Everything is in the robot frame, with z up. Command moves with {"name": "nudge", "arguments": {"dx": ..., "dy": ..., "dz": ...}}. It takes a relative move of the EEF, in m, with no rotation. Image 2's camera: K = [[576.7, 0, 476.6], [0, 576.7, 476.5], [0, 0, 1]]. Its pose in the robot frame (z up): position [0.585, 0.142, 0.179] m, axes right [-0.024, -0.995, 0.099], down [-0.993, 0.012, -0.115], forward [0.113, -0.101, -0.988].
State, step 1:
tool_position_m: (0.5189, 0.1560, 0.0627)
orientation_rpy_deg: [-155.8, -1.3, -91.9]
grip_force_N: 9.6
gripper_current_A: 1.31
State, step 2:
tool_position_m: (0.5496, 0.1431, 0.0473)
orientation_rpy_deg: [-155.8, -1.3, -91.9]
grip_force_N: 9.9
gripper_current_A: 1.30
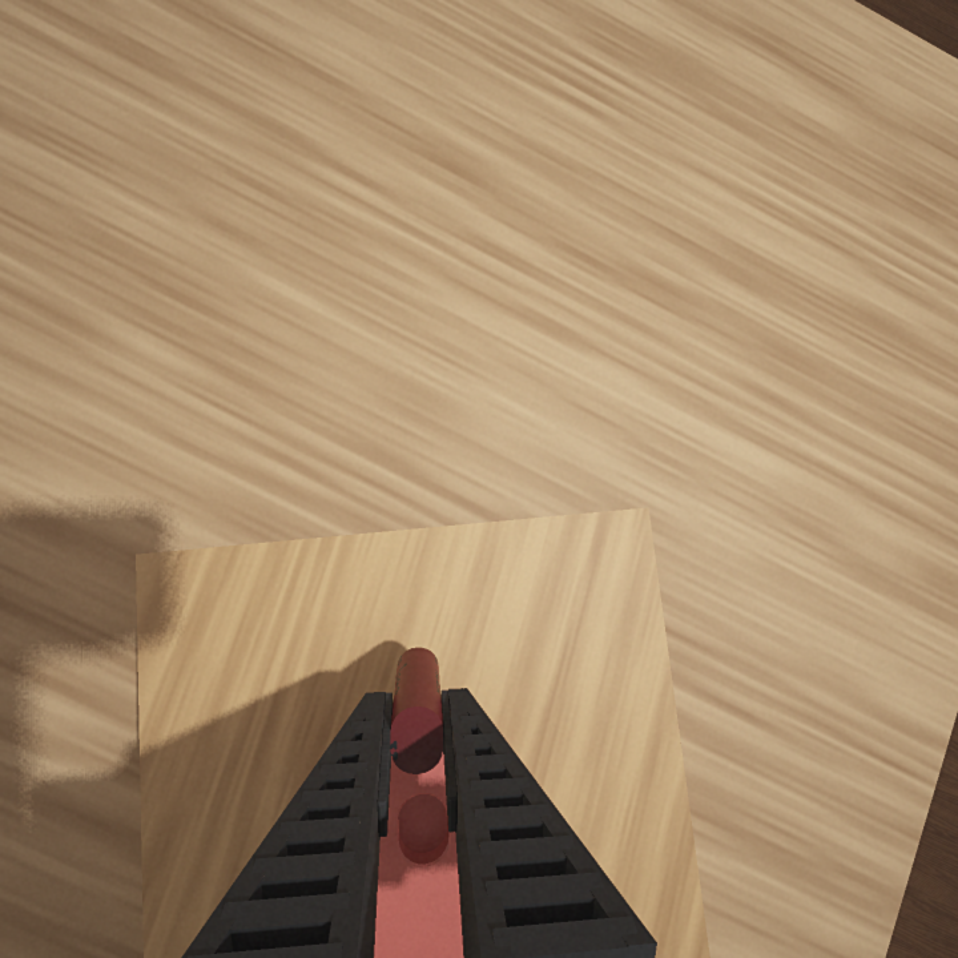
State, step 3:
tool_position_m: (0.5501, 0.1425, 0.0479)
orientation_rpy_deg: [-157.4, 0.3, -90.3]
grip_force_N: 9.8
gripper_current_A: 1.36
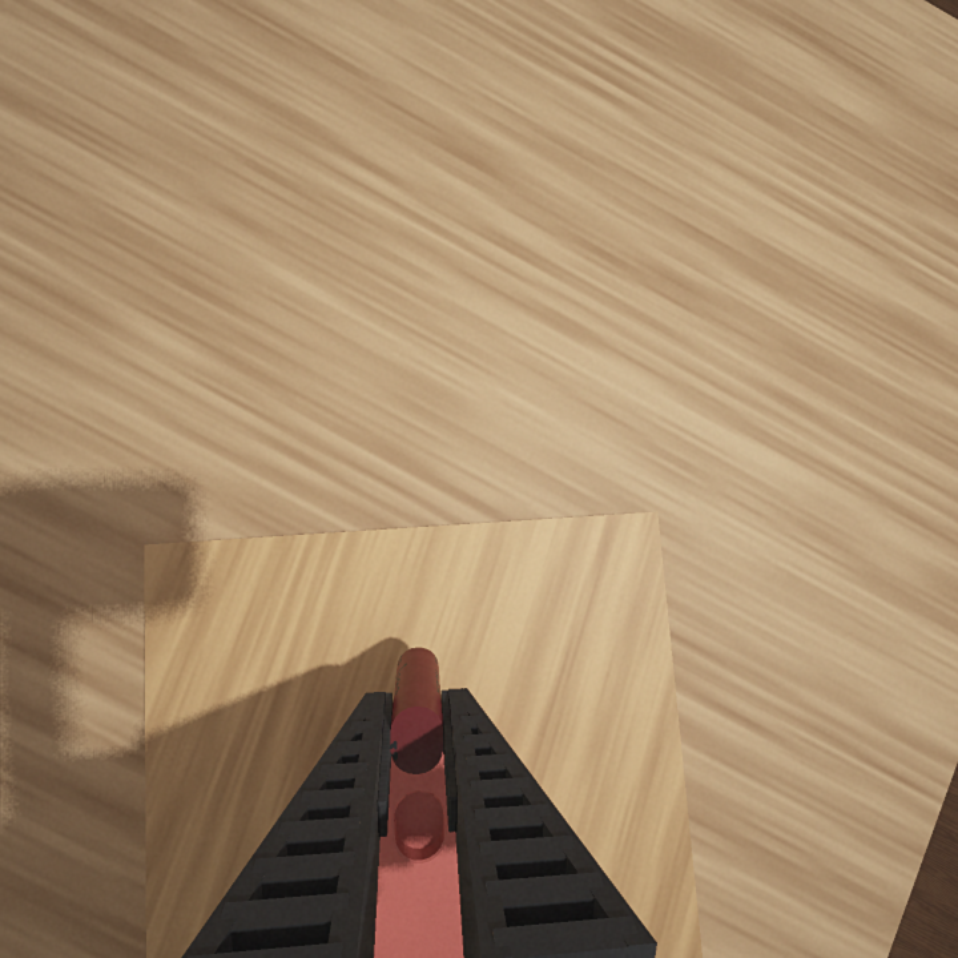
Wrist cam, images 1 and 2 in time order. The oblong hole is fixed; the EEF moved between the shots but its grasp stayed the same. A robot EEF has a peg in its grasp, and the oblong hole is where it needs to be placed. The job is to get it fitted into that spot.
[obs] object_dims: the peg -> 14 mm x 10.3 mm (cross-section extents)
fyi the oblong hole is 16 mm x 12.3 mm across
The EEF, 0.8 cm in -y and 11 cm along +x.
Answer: {"name": "nudge", "arguments": {"dx": 0.1100, "dy": -0.0080, "dz": 0.0000}}

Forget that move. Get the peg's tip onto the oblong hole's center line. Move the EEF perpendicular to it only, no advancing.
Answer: {"name": "nudge", "arguments": {"dx": -0.0373, "dy": 0.0001, "dz": 0.0000}}
